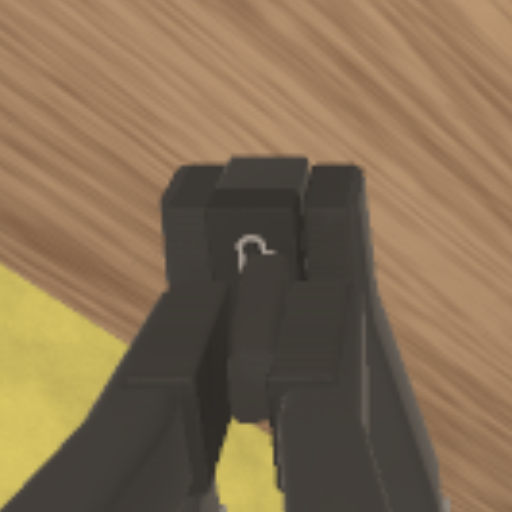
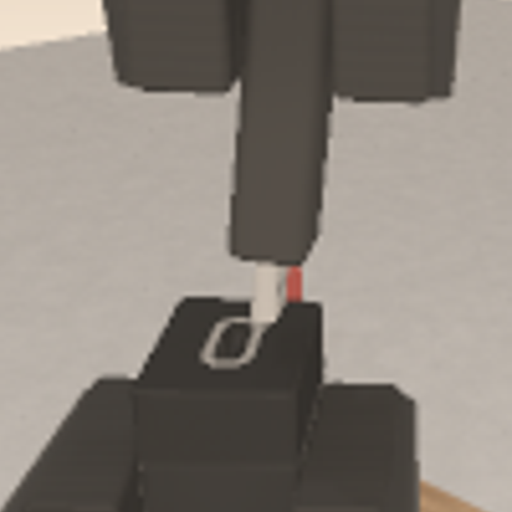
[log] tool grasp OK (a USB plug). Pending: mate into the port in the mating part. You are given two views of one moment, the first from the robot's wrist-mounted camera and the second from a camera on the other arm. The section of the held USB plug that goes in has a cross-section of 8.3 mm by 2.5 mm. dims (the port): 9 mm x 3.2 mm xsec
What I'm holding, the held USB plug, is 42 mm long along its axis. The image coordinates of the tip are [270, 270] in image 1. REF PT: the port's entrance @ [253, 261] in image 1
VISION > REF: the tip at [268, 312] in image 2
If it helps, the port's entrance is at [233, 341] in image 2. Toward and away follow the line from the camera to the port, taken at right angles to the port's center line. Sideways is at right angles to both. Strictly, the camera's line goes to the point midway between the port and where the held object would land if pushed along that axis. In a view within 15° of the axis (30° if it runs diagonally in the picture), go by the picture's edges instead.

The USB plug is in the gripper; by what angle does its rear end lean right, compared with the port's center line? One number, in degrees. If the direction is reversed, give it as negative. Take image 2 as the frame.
8
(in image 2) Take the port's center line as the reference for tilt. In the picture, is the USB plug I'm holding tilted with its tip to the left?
Yes
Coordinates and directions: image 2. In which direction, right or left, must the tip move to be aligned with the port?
Left
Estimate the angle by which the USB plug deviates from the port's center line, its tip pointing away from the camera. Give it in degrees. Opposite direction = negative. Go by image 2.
-6
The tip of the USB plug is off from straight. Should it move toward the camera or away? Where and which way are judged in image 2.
away
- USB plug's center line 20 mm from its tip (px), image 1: [263, 319]
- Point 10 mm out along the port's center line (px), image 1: [243, 290]
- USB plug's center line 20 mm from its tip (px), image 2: [285, 121]
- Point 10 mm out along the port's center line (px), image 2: [227, 253]
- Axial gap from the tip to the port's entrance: 3.6 mm
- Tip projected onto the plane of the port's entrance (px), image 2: [269, 342]
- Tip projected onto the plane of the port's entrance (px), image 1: [273, 261]
